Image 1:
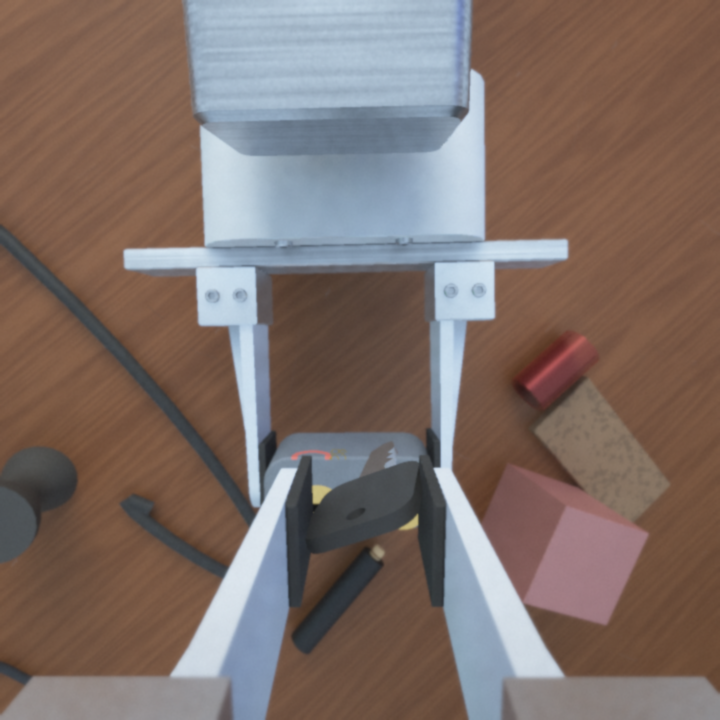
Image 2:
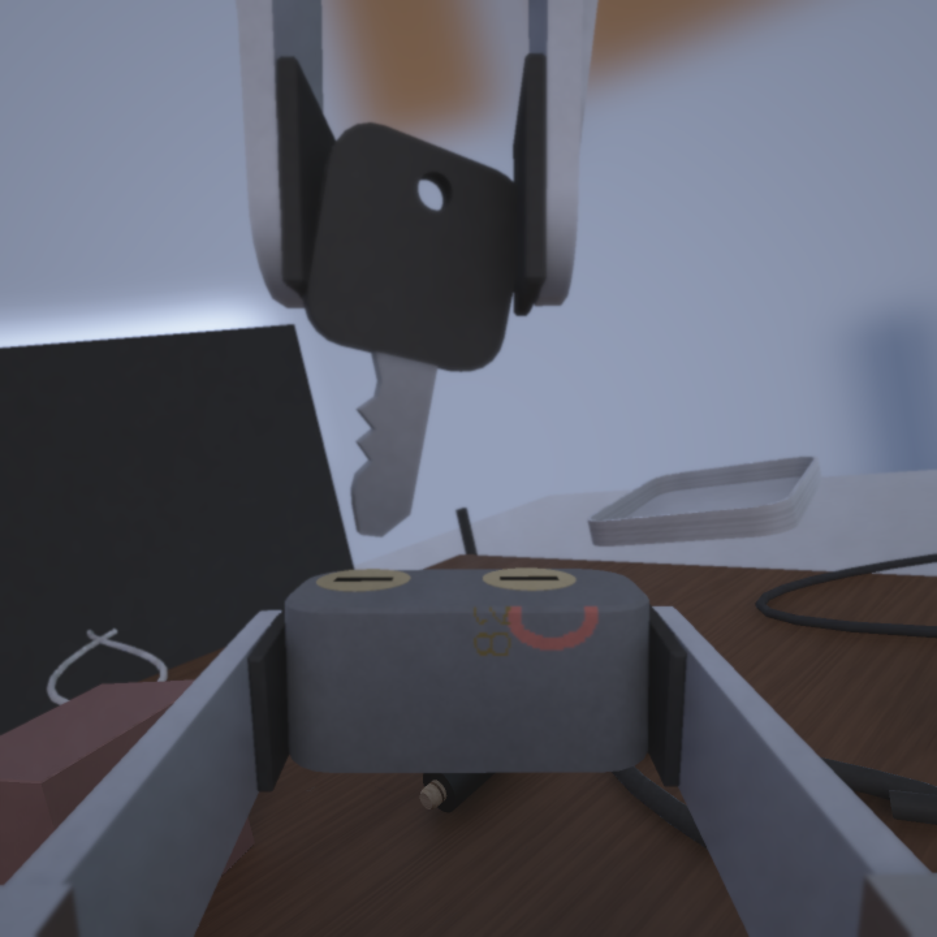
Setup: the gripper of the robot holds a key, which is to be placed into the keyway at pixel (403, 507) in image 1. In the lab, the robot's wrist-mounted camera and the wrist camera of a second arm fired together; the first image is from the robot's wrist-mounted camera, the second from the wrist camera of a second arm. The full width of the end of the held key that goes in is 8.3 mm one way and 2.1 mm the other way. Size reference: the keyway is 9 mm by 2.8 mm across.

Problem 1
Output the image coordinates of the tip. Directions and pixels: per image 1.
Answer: (388, 446)

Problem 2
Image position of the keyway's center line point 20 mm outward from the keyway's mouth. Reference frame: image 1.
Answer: (409, 545)

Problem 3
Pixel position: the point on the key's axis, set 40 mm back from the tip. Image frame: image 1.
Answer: (358, 524)

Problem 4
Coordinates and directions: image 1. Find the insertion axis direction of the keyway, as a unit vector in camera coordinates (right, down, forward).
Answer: [0.01, -0.18, 0.98]

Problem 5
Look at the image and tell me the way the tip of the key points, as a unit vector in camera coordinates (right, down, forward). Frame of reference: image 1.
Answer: [0.20, -0.19, 0.96]

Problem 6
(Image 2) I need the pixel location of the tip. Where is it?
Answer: (369, 534)

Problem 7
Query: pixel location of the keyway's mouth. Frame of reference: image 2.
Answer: (364, 579)

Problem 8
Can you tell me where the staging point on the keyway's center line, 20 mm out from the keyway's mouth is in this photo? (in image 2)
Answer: (361, 449)

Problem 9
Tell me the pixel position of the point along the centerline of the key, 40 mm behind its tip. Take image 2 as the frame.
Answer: (432, 185)

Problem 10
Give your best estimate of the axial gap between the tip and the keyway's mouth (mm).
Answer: 10.9 mm

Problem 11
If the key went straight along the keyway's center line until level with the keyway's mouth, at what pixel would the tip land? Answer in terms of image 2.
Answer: (370, 627)

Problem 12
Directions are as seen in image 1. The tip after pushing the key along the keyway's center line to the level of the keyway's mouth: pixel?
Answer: (387, 432)

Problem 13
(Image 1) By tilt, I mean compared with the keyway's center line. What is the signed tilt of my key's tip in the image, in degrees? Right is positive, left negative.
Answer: 11°

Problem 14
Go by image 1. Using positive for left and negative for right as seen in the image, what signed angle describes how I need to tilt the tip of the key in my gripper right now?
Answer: 11°

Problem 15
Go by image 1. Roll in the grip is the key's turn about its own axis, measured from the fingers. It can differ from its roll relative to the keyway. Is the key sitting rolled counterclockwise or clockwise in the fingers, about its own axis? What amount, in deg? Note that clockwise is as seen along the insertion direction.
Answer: Counterclockwise, 24°

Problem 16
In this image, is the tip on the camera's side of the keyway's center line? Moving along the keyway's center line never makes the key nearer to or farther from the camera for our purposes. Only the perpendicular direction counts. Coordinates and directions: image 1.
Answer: Yes

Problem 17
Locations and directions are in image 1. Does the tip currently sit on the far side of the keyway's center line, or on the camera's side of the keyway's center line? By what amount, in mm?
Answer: Camera's side, 23.8 mm

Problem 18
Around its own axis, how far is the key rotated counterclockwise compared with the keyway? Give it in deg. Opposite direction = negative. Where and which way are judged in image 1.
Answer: 24

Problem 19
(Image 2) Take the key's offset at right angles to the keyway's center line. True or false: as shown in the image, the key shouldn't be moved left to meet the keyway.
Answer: False

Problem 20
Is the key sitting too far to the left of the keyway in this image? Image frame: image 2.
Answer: No
